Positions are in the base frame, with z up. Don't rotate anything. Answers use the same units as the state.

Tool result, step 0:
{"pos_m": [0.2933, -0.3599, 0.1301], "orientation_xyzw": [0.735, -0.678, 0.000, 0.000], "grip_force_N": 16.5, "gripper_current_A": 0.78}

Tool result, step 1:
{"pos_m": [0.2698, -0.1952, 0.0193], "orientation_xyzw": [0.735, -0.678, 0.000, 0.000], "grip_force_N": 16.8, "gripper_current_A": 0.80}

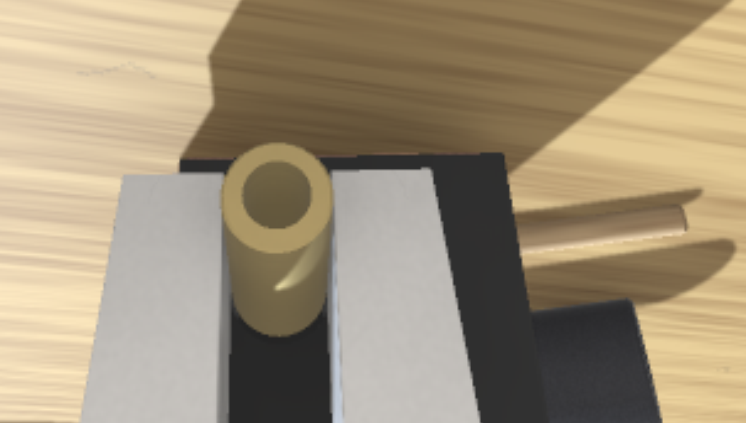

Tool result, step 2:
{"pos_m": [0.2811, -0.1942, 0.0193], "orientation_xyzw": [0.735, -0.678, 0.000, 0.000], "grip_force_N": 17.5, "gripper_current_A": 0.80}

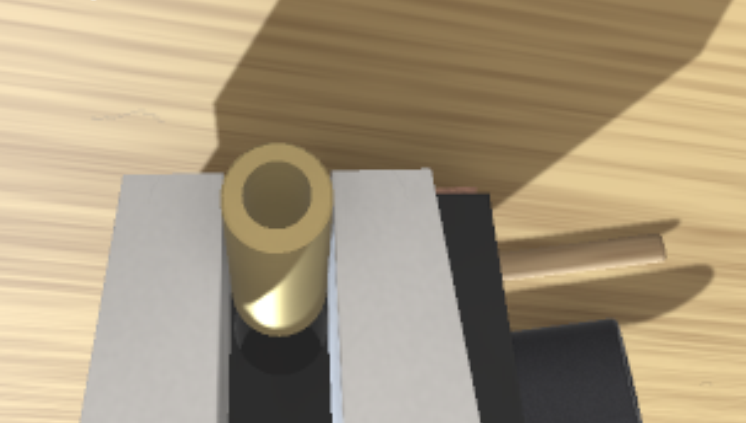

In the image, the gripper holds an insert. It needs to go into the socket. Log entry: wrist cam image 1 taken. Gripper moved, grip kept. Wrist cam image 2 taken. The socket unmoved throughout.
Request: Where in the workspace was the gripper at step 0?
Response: [0.2933, -0.3599, 0.1301]
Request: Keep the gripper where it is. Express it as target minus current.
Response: [0.0000, 0.0000, 0.0000]
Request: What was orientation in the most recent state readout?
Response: [0.735, -0.678, 0.000, 0.000]
